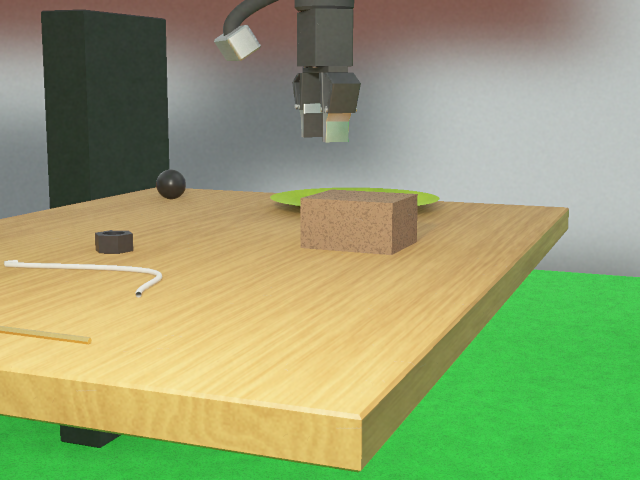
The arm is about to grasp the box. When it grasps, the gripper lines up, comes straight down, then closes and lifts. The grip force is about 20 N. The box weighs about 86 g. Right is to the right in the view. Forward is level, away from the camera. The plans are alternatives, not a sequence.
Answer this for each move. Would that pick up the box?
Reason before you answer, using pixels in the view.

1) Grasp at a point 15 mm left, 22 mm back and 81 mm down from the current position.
Open fingertips: [299, 220] and [317, 231]
Their height above the table: 22 mm
Way in: clear.
The fingers overlap it by 26 mm from their tips.
They meet a corner or a slope.
That's too steep for friction to hold.
Answer: No

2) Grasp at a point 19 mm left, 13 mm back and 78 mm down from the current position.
Open fingertips: [295, 216] and [313, 226]
Their height above the table: 25 mm
Way in: clear.
The fingers overlap it by 23 mm from their tips.
They meet a corner or a slope.
That's too steep for friction to hold.
Answer: No
